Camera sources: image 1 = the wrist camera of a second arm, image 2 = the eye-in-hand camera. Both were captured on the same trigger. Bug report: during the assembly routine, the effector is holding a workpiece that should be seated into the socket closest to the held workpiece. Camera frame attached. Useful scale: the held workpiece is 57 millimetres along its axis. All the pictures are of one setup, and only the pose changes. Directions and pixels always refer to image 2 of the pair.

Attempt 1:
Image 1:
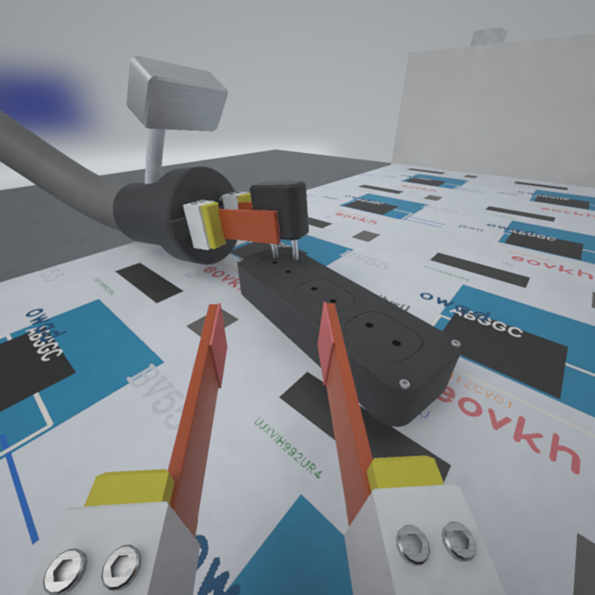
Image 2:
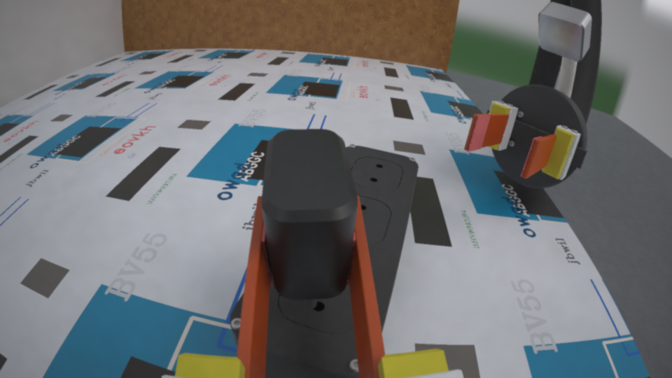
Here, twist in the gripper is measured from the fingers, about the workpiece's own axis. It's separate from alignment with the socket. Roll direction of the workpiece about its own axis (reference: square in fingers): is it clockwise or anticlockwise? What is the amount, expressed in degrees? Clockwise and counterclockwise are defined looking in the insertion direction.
2° anticlockwise

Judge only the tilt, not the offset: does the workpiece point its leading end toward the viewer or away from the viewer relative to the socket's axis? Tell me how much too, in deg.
7° away

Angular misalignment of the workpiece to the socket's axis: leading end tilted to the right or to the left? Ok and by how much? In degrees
2° right

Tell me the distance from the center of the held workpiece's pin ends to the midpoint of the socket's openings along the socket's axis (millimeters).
4

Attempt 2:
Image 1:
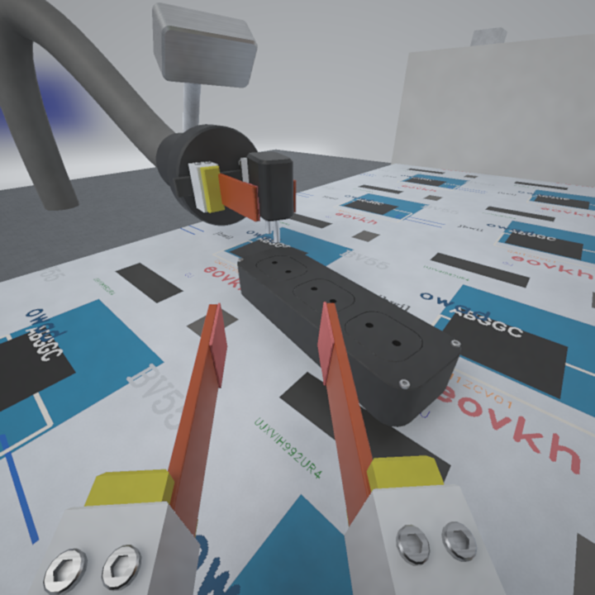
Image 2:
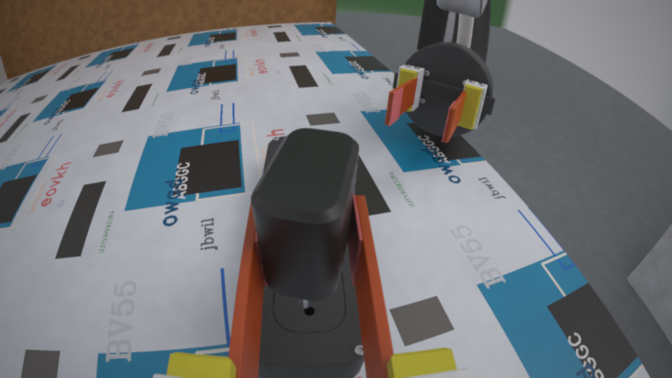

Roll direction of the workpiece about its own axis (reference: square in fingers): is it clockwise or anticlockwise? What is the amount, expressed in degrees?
14° clockwise

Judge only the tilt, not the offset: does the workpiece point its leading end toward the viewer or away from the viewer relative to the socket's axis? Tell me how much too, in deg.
0°

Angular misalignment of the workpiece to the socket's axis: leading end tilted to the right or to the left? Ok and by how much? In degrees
0°

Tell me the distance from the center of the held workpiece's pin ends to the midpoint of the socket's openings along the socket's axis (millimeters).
22

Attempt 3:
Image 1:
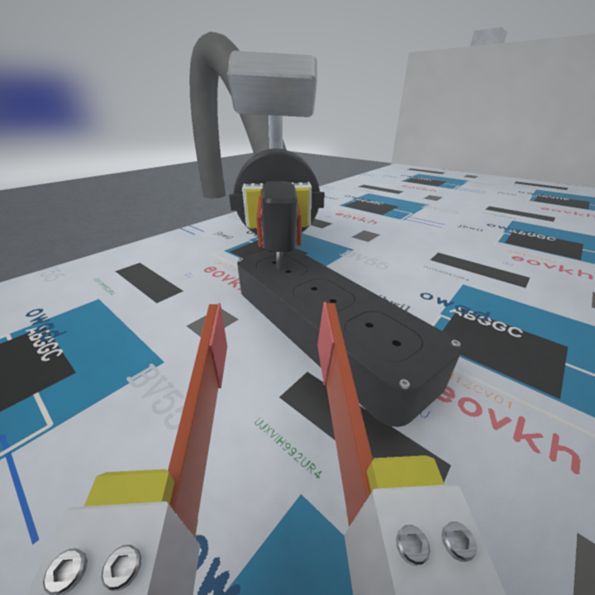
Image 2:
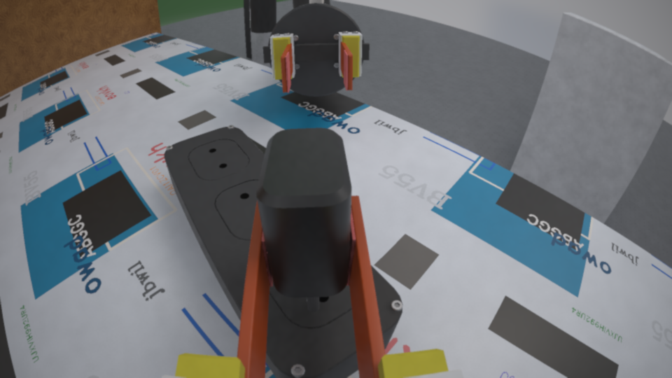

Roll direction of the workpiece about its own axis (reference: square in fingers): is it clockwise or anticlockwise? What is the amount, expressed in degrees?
0°

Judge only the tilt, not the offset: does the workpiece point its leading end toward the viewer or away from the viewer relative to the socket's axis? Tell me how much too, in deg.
5° toward

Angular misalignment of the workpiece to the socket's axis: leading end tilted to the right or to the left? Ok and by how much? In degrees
2° right

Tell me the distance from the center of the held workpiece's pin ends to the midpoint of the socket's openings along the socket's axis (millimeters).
2

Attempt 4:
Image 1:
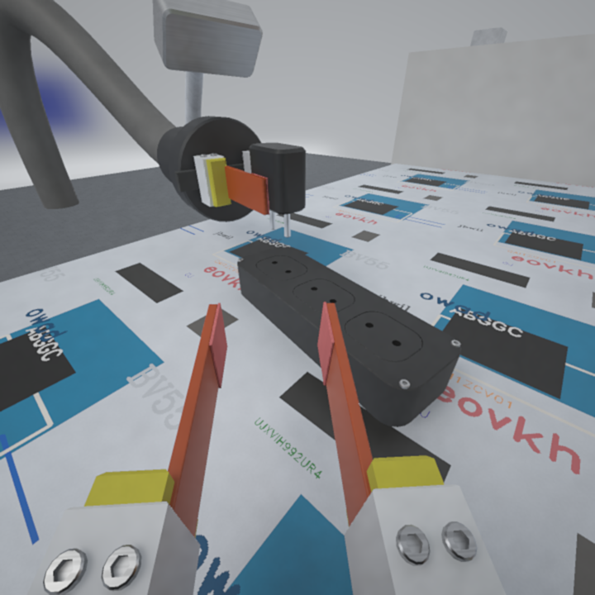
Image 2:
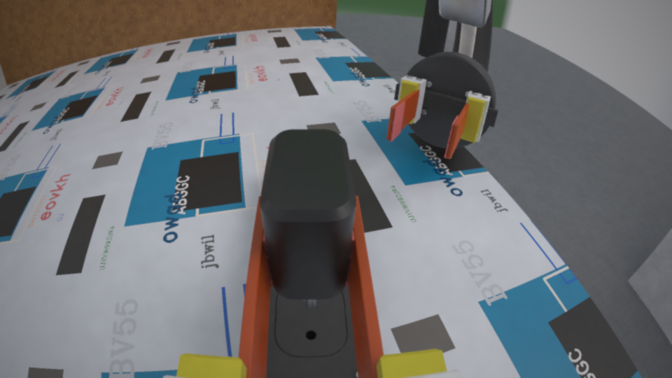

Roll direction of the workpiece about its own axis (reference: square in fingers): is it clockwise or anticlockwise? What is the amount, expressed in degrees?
0°

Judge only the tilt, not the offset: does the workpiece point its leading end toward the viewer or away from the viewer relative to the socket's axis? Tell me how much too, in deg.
0°

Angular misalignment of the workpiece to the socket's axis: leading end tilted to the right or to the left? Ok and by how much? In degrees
0°

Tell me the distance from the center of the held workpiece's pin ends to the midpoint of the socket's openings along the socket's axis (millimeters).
28

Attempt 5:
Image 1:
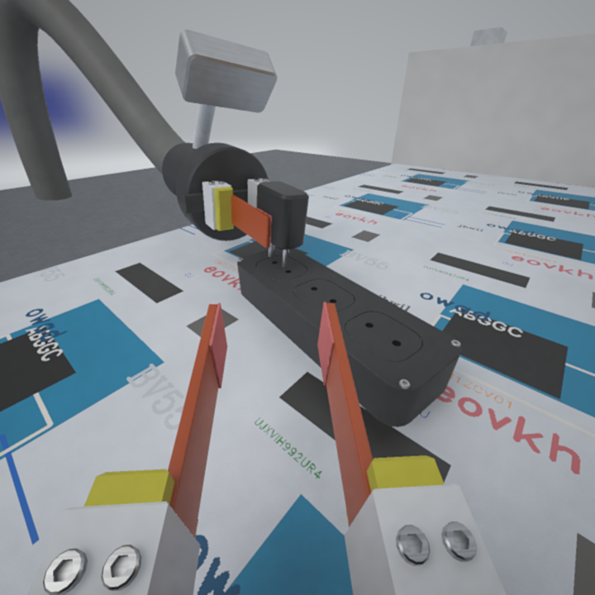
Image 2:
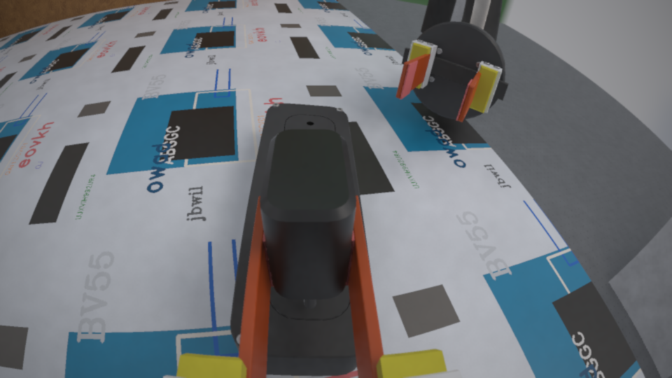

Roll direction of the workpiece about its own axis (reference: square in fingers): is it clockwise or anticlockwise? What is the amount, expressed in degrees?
0°

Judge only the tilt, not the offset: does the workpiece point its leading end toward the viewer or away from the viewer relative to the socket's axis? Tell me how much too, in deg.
3° toward

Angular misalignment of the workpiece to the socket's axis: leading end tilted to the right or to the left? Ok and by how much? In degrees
5° right

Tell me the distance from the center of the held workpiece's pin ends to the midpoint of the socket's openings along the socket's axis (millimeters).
2

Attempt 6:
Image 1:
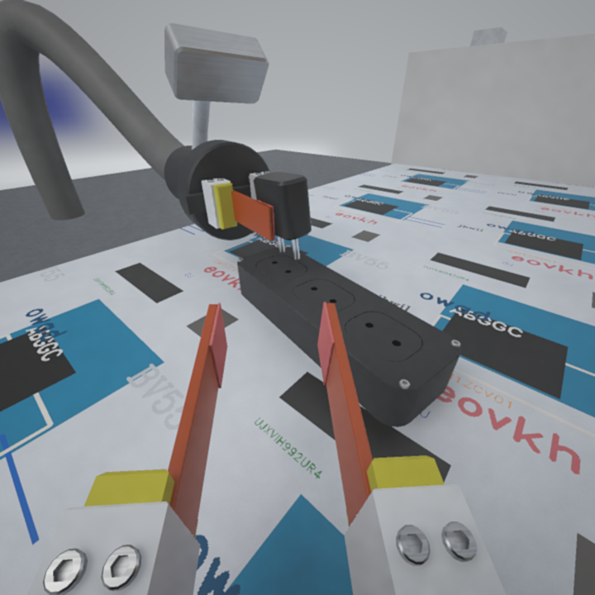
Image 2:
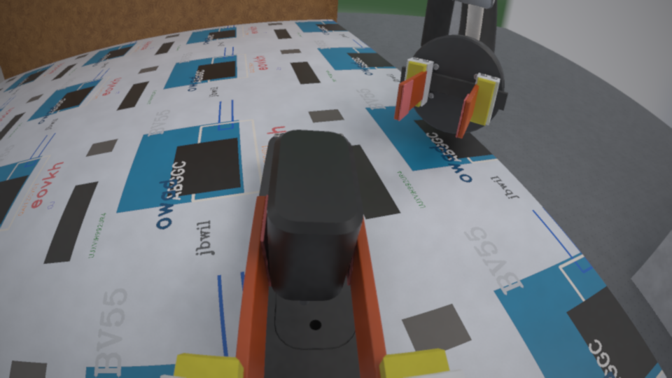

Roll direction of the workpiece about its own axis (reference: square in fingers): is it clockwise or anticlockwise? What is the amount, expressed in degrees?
0°

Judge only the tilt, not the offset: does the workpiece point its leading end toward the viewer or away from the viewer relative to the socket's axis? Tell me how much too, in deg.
4° away

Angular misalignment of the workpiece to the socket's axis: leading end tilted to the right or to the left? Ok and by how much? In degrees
4° left

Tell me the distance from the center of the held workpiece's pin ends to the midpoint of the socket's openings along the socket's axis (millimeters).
11
